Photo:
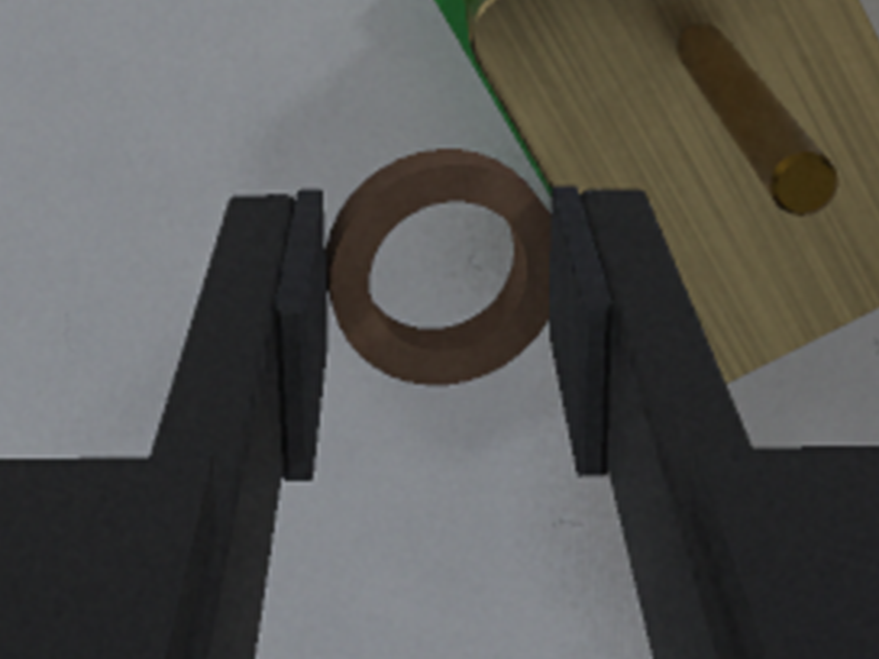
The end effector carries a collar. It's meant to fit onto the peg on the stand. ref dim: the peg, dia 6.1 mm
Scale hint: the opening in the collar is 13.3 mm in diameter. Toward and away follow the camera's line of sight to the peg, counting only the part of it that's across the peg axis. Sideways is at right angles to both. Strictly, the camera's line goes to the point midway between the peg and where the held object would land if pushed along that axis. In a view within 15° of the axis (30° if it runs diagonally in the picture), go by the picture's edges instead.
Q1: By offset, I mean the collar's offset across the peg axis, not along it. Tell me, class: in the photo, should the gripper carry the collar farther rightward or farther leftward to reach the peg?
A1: It should carry it farther rightward.
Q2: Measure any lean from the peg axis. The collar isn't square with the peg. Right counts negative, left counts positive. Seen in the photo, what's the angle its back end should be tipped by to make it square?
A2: 11°
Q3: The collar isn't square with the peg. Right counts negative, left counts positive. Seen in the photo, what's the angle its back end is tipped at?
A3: -11°
